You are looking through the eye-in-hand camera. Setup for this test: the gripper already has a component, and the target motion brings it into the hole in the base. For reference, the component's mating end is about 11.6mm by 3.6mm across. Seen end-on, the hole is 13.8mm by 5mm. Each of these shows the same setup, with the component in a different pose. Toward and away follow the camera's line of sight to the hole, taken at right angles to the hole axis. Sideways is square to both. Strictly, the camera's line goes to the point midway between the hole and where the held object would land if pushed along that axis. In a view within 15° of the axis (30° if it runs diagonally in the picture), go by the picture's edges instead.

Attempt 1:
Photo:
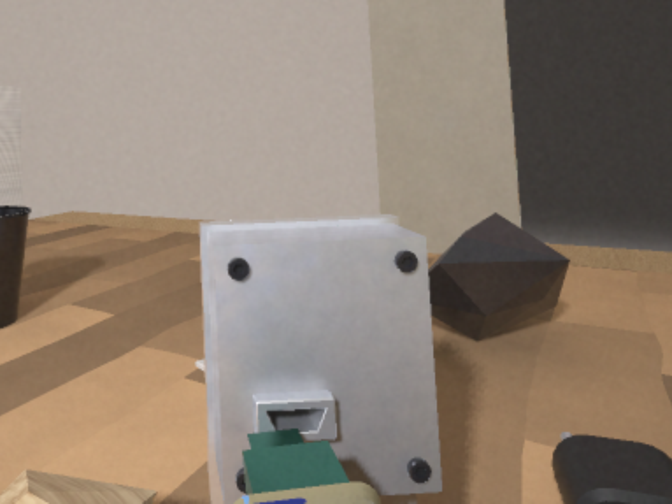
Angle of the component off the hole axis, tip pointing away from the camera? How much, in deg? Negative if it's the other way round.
-1

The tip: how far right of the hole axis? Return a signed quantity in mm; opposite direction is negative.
-6.5

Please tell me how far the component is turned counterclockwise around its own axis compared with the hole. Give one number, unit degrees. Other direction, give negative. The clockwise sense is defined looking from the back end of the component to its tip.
3

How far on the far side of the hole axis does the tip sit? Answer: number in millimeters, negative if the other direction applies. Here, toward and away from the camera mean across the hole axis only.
1.1
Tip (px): (272, 438)
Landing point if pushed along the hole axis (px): (272, 438)

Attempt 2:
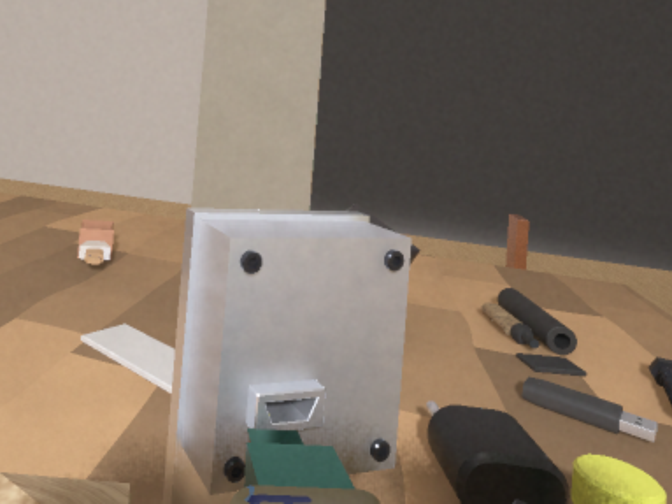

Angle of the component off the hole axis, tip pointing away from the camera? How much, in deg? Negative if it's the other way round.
13

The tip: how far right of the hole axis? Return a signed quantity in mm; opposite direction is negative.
-7.1

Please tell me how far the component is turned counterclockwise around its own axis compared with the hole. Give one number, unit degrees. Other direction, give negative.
1
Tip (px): (271, 437)
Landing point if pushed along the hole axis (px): (267, 432)

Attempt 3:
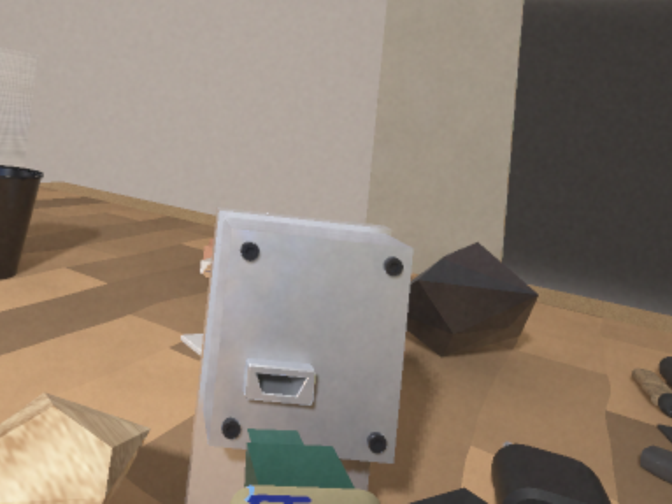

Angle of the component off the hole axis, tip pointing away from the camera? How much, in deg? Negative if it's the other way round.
0

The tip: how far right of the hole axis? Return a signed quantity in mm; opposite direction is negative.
-6.9

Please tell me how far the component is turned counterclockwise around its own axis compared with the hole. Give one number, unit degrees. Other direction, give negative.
3
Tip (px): (271, 437)
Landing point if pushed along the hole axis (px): (253, 387)

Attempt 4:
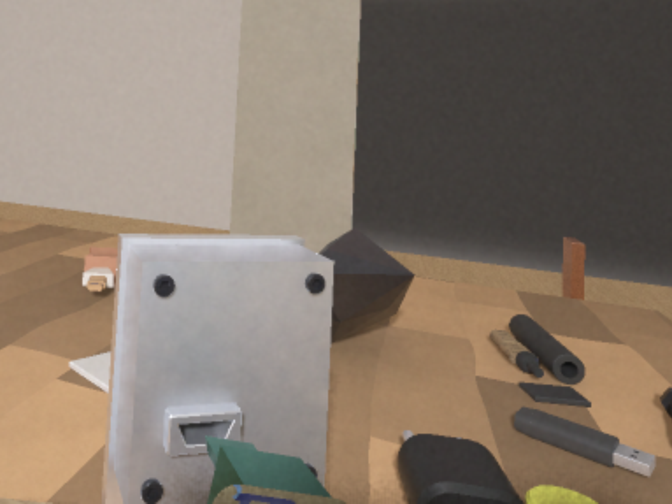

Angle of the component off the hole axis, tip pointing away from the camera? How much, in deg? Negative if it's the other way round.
3

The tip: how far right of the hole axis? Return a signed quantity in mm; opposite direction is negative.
2.4

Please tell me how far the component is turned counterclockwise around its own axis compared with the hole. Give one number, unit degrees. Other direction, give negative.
-12

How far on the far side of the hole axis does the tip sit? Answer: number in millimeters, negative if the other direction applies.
0.0
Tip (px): (226, 447)
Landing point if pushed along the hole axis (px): (213, 427)

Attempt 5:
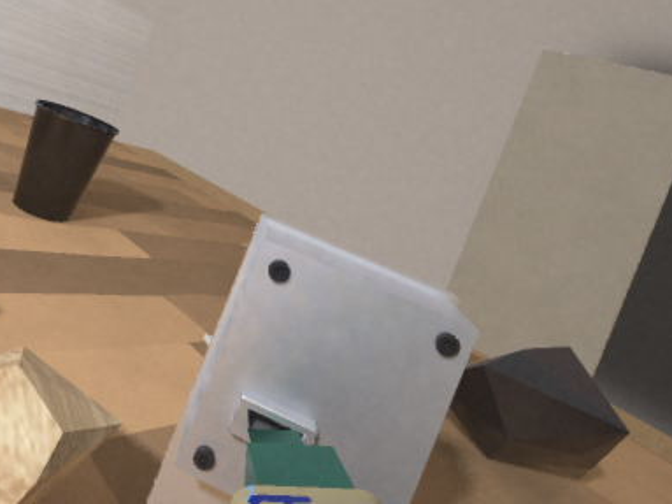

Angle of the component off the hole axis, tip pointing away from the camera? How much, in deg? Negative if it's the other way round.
0

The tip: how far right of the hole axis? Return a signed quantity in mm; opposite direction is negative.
-0.2

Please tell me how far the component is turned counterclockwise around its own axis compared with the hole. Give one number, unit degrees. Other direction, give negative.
18

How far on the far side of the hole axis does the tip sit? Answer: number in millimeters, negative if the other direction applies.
0.5
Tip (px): (271, 437)
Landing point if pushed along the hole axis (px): (271, 434)

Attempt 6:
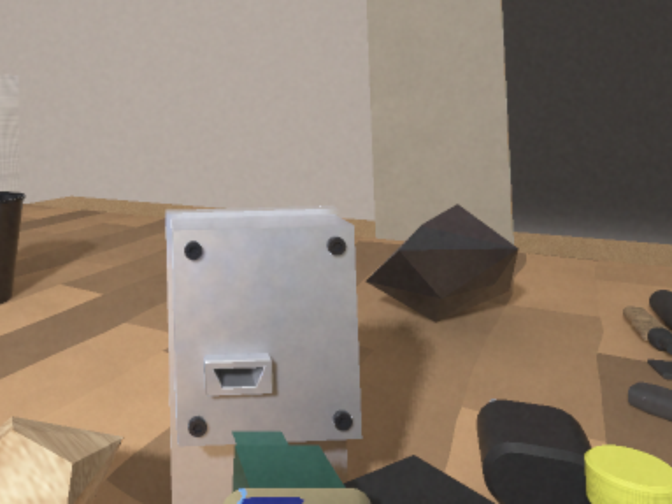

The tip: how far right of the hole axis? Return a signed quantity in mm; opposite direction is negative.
-0.6

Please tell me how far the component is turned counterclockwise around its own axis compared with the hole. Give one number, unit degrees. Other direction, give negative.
-5

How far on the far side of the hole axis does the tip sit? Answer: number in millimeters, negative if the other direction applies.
1.7
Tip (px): (256, 438)
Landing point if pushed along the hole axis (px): (239, 384)
